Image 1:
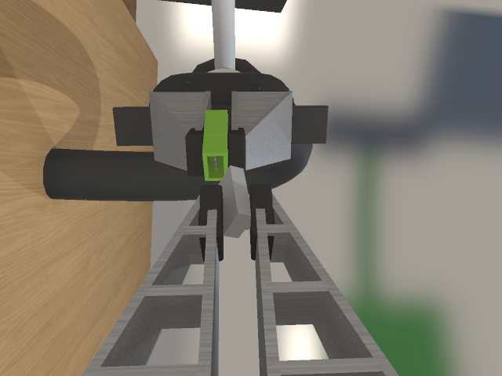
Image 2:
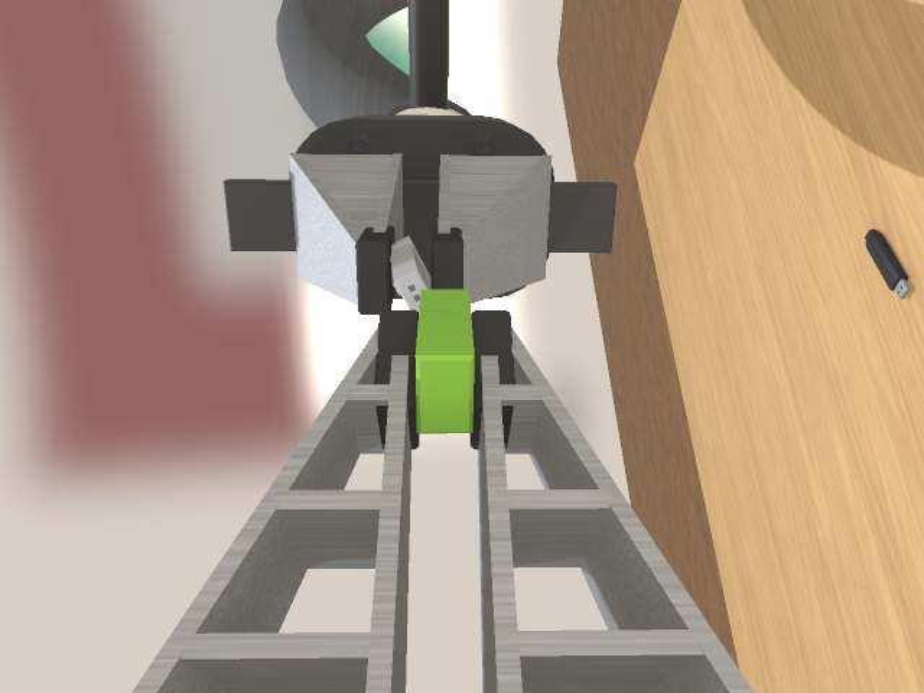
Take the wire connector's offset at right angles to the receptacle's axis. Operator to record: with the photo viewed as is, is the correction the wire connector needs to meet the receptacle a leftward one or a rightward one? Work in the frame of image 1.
Leftward
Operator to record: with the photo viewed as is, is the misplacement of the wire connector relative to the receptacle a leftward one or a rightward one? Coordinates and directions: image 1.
Rightward
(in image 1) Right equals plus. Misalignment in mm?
4.7 mm
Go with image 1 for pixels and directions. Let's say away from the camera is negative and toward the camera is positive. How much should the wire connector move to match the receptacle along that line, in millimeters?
-2.3 mm
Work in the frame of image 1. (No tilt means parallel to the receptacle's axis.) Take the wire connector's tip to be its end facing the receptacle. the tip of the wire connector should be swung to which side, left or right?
right
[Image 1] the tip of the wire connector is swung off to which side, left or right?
left
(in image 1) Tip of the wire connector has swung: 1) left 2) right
1
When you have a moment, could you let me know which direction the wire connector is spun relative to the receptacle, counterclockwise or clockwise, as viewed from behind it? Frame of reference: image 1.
Clockwise
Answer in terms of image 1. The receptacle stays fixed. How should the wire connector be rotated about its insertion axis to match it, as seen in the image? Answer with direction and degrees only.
counterclockwise 26 degrees
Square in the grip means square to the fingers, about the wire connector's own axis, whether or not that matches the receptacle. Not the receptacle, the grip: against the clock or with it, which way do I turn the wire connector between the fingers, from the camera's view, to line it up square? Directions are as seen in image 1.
against
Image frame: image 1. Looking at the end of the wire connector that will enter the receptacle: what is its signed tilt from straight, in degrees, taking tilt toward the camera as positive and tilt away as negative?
2°
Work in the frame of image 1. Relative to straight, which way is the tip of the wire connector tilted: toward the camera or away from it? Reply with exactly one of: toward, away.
toward
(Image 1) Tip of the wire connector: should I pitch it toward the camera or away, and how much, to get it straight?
Away, 2°
